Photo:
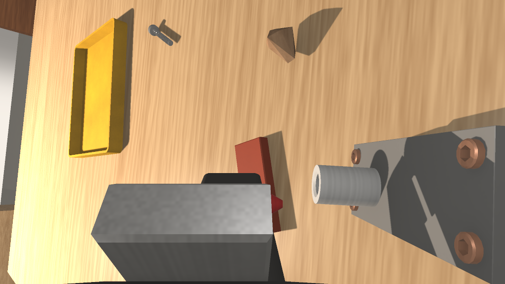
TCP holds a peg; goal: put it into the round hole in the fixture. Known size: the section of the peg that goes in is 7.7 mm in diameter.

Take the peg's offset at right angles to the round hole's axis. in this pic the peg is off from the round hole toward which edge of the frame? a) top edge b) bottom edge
b

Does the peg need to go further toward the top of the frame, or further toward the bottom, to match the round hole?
Further toward the top

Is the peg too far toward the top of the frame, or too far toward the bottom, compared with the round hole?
Too far toward the bottom

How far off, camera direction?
12 mm too close to the camera.

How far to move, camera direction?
12 mm away from the camera.
